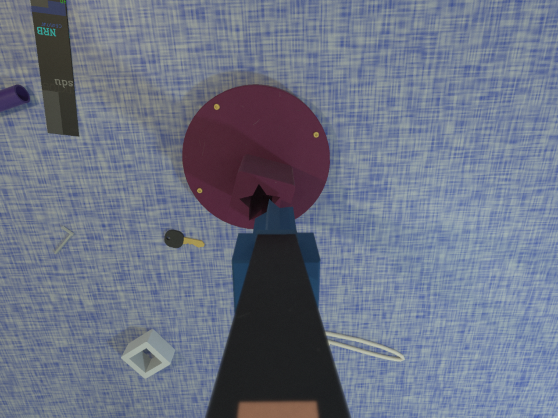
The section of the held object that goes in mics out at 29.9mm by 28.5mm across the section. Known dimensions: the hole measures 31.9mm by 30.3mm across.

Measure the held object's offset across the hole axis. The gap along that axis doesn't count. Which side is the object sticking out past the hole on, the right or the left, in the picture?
right
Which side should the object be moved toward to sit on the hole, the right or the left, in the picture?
left
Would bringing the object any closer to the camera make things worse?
No
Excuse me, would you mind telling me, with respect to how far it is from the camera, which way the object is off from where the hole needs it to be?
Too far from the camera
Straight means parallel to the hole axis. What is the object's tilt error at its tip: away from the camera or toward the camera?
The tip is off by 3° away from the camera.
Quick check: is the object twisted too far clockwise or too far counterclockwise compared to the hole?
counterclockwise
